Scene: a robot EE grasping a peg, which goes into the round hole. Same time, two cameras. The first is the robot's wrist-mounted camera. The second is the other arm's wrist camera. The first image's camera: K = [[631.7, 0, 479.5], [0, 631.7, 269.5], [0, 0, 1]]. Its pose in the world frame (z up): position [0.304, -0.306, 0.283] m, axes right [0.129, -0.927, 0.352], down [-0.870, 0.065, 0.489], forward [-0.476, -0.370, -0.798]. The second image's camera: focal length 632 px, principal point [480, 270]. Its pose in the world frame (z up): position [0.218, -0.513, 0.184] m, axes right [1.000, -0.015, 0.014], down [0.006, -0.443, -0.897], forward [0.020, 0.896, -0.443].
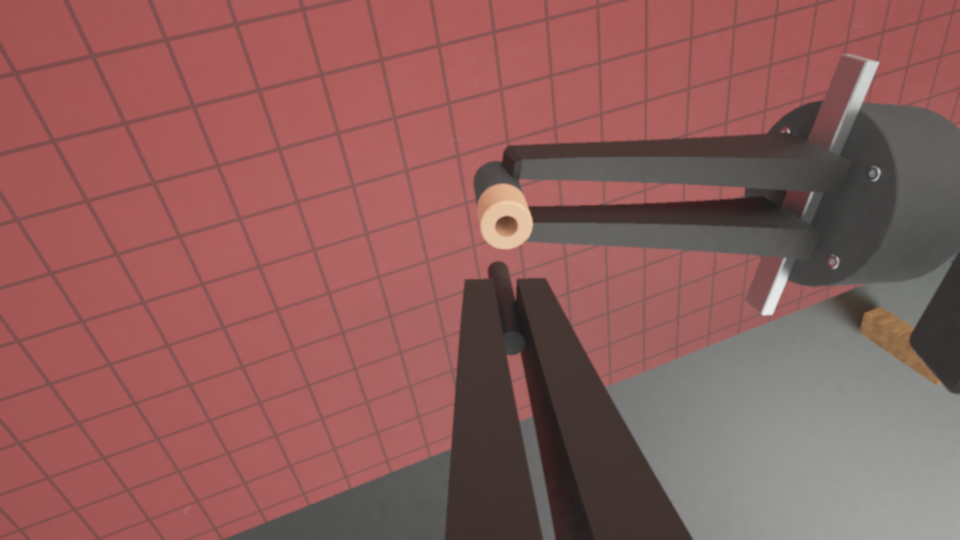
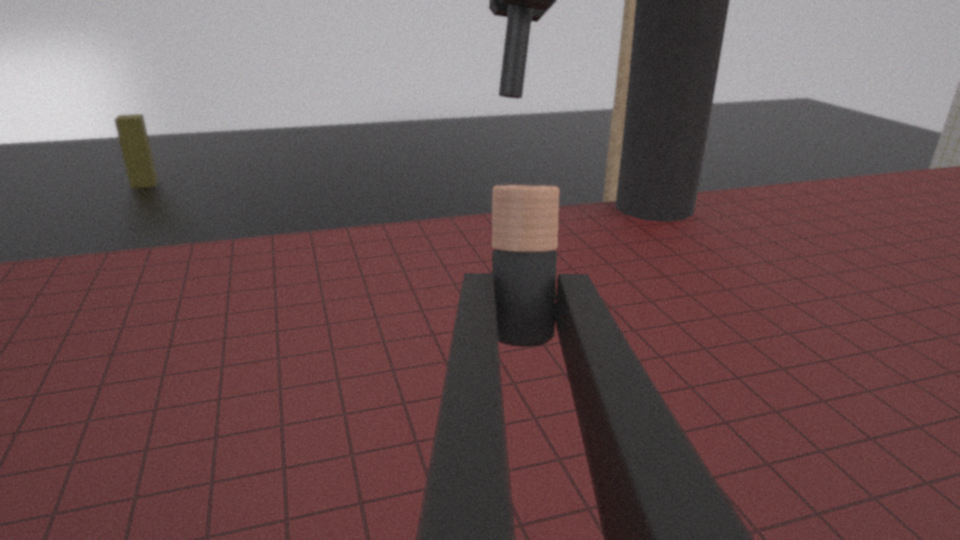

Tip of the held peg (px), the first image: [497, 271]
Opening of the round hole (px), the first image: [506, 226]
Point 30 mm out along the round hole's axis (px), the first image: [519, 280]
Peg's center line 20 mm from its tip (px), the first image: [504, 305]
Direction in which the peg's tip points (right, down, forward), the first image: [-0.05, -0.39, 0.92]
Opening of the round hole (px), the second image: [525, 186]
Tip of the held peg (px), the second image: [510, 96]
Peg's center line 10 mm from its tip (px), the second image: [515, 50]
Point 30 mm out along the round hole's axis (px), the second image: [528, 46]
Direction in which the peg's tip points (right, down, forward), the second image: [-0.11, 0.99, 0.13]
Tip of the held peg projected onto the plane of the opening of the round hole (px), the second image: [508, 186]
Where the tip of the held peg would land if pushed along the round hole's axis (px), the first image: [491, 236]
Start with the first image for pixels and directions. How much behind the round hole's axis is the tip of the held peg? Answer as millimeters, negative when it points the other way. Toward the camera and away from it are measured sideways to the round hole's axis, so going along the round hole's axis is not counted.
+2.1
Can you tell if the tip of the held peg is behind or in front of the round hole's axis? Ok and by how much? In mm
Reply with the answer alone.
2.1 mm behind
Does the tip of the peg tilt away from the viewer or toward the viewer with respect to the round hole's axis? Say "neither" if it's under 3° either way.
Away
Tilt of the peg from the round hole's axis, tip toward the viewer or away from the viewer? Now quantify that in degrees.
6° away
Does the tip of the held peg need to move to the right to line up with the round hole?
Yes
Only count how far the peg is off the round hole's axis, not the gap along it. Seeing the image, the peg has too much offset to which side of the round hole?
The left
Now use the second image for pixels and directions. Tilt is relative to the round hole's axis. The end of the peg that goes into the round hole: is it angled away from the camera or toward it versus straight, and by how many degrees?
Toward the camera, 3°
